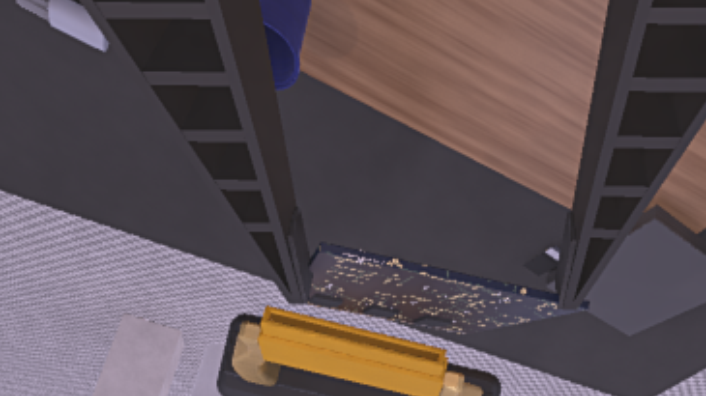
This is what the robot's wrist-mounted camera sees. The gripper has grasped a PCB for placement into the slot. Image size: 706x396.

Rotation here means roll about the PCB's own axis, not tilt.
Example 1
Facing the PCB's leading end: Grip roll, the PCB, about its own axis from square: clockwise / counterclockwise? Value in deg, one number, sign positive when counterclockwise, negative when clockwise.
7.2

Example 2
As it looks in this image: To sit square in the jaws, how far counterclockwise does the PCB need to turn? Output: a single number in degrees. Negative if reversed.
7.2

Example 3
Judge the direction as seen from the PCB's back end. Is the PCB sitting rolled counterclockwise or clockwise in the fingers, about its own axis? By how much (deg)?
7.2 deg clockwise
